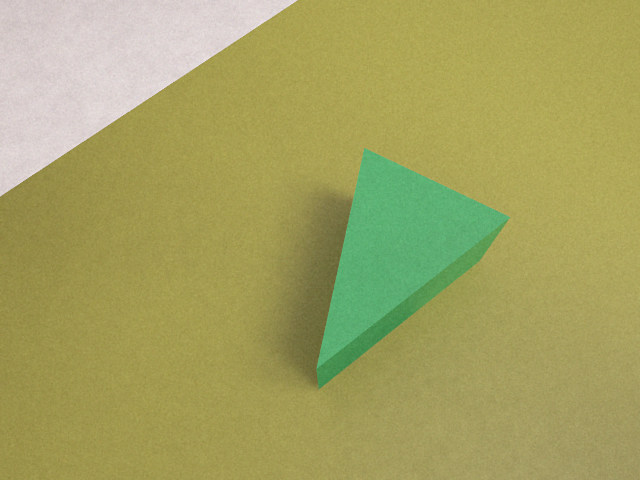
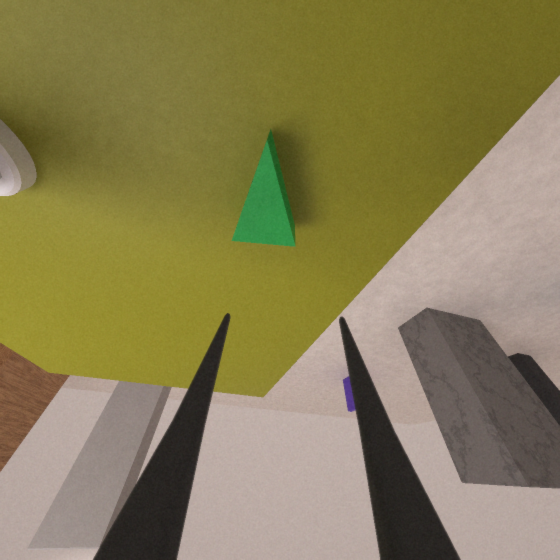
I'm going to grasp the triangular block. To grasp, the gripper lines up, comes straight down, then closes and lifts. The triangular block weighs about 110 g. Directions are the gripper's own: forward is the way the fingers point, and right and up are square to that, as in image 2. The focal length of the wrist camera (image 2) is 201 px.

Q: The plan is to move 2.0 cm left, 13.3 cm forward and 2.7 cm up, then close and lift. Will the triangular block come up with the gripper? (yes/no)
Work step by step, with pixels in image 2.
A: Open fingertips: [232, 180] and [300, 180]
Their height above the table: 1.3 cm
Way in: clear.
The fingers overlap it by 2.8 cm from their tips.
Width at the pads: 2.8 cm
Once gripped, the pads press on it about 20° from head-on.
Weight: about 110 g
Center of mass: [266, 206], 2.3 cm horizontally from the middle of where it's gripped
The pads can hold that.
Answer: yes

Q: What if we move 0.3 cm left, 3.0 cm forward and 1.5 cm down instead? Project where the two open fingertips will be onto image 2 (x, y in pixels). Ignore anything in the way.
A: [238, 292] and [324, 294]

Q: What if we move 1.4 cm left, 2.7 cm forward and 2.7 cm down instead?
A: [225, 304] and [307, 306]

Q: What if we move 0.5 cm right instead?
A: [237, 315] and [347, 318]

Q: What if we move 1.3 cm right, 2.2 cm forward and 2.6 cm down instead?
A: [258, 310] and [344, 313]

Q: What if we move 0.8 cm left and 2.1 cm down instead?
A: [223, 332] and [320, 335]

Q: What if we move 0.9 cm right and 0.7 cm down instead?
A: [247, 322] and [352, 325]

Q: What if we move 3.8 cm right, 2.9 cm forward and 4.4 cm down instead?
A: [291, 316] and [368, 319]

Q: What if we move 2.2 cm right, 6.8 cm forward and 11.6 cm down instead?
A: [276, 321] and [327, 323]
